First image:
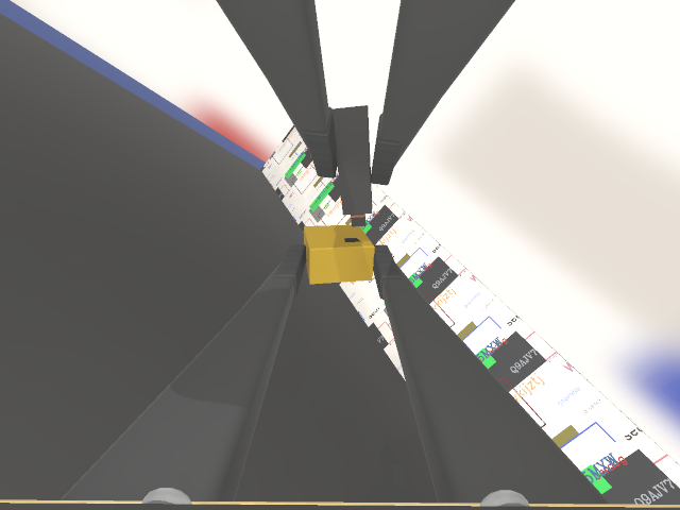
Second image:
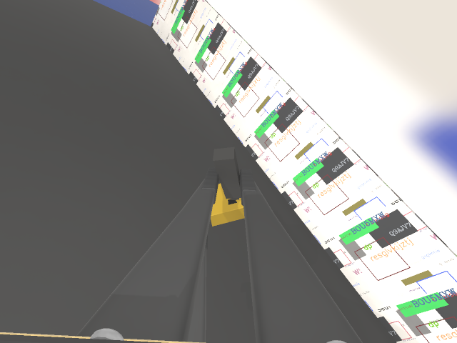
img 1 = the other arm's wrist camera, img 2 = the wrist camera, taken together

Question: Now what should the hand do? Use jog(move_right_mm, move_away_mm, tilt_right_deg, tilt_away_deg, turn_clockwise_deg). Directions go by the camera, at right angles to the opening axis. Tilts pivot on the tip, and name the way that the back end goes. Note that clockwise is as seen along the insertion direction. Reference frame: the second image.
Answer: jog(-2.7, 2.5, 7, -1, -17)
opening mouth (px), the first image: (351, 240)
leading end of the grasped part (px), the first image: (359, 225)
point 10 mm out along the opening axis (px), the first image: (352, 217)
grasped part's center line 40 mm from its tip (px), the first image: (351, 121)
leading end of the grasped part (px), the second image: (235, 198)
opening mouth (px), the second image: (232, 201)
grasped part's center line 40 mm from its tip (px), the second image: (225, 159)
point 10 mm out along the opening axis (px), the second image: (231, 193)
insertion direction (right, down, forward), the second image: [0.05, 0.67, 0.74]
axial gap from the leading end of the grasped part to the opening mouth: 7.8 mm
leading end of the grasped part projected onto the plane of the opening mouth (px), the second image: (235, 203)
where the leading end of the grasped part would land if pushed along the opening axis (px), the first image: (358, 242)
